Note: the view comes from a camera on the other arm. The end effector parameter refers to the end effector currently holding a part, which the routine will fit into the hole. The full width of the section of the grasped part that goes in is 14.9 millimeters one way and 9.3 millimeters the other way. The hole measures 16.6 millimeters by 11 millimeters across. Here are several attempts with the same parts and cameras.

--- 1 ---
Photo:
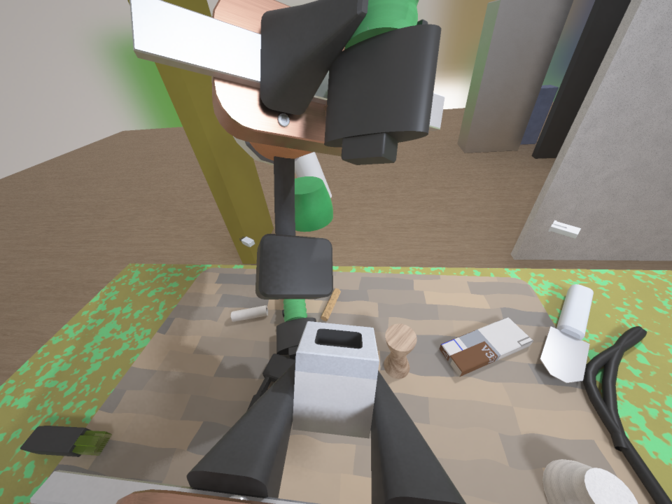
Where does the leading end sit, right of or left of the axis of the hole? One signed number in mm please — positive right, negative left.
4
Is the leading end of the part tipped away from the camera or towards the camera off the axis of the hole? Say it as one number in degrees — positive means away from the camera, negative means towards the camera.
-3
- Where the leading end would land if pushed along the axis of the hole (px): (350, 338)
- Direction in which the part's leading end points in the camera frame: [-0.08, 0.99, 0.15]

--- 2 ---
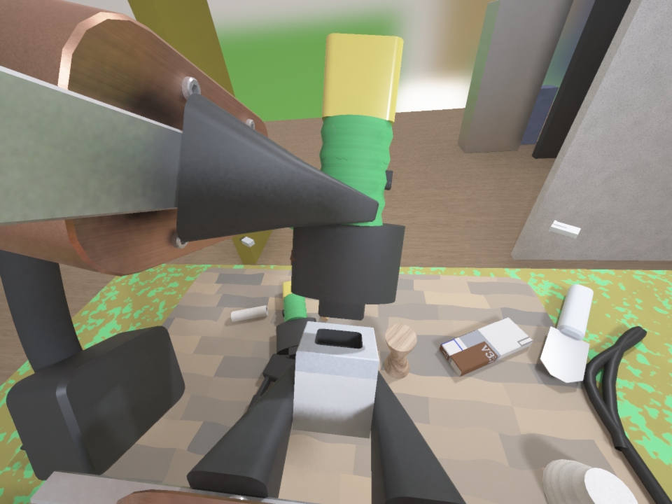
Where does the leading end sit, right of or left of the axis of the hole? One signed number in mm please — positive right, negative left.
0
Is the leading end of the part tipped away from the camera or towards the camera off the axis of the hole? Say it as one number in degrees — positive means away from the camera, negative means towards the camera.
1
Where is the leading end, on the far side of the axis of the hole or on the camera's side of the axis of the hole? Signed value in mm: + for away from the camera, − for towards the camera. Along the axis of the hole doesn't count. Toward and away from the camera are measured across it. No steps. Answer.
-2
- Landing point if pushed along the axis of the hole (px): (338, 341)
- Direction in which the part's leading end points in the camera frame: [-0.07, 0.97, 0.22]

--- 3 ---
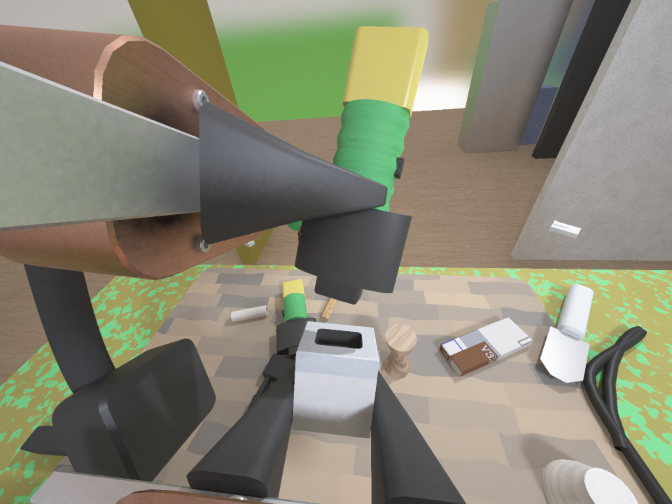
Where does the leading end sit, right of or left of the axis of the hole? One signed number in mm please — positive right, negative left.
-2
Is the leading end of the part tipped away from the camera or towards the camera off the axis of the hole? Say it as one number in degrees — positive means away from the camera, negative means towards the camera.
-1
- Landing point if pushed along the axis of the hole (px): (334, 337)
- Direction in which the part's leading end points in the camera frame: [-0.19, 0.96, 0.19]

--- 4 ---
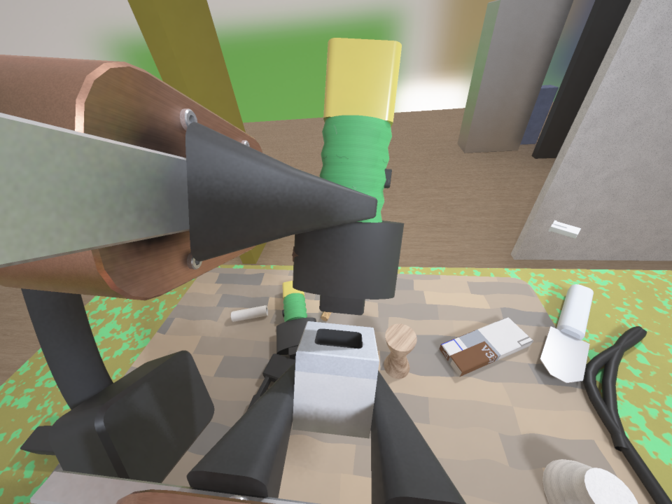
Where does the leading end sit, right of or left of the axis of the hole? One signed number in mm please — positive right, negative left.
0
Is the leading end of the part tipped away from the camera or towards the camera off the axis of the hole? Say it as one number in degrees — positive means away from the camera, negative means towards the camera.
0
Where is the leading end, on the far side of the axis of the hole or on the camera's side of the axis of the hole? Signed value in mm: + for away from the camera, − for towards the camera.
0
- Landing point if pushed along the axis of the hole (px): (339, 338)
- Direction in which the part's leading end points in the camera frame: [-0.08, 0.97, 0.21]

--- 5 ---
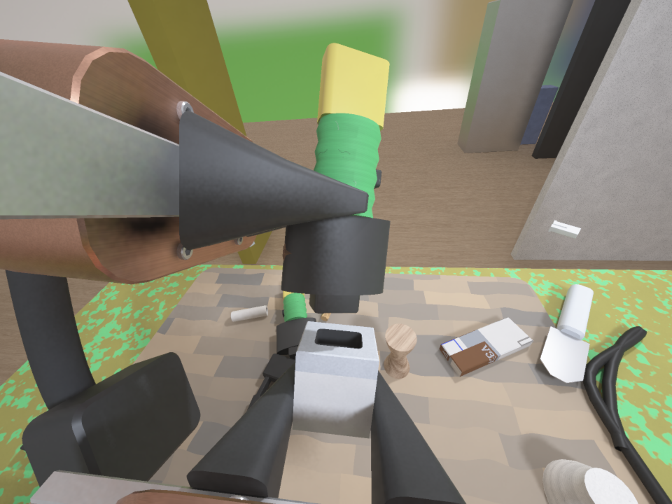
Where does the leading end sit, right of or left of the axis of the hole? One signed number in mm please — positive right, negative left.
-3
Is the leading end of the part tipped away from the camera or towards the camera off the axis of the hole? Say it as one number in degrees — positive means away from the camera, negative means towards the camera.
-8
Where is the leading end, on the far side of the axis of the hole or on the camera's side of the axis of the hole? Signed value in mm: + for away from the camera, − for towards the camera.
-4
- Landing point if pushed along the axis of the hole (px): (330, 343)
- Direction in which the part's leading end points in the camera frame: [-0.09, 0.99, 0.07]

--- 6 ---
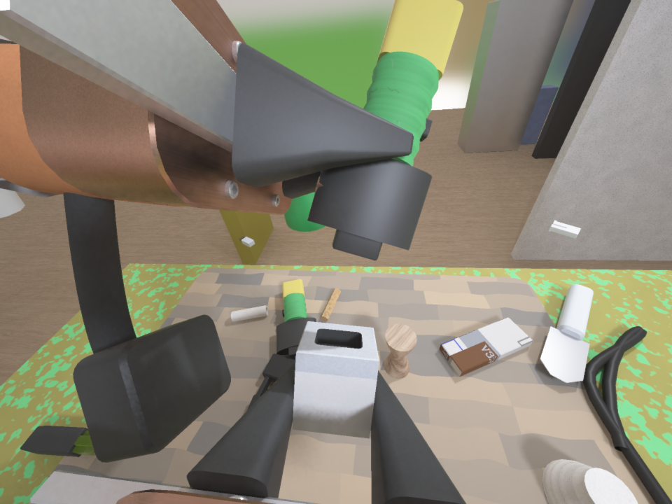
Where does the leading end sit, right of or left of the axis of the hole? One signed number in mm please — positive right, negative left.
2
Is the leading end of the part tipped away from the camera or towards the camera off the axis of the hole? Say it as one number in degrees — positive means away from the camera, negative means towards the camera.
-8
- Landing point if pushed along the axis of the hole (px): (345, 338)
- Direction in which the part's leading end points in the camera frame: [-0.28, 0.96, 0.09]
